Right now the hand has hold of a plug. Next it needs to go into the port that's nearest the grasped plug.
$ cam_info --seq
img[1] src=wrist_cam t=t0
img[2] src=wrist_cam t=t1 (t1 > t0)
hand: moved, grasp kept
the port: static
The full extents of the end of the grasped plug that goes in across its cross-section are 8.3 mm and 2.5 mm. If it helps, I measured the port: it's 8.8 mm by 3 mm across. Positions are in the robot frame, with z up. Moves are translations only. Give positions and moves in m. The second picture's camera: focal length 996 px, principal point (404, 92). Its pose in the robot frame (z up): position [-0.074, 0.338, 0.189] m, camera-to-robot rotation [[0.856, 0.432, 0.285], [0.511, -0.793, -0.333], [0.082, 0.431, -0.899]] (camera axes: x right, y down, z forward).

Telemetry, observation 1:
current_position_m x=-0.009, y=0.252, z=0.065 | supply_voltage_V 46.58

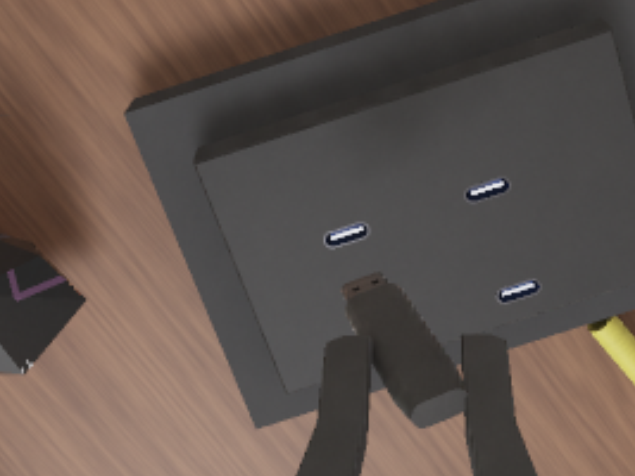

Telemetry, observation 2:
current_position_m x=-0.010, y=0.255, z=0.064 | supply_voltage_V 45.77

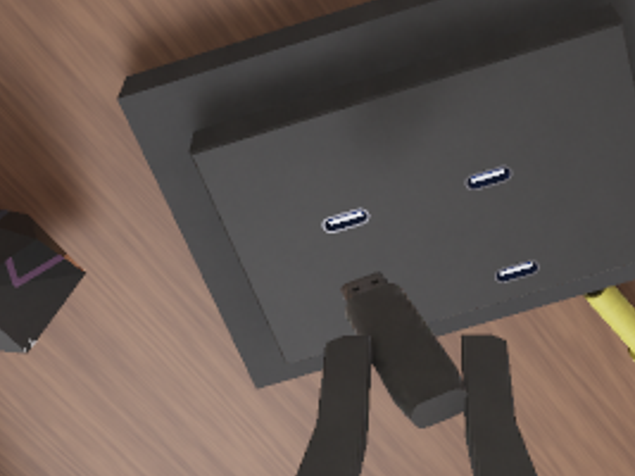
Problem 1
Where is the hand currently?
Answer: x=-0.010, y=0.255, z=0.064
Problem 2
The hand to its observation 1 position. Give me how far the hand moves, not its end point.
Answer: x=0.001, y=-0.003, z=0.001
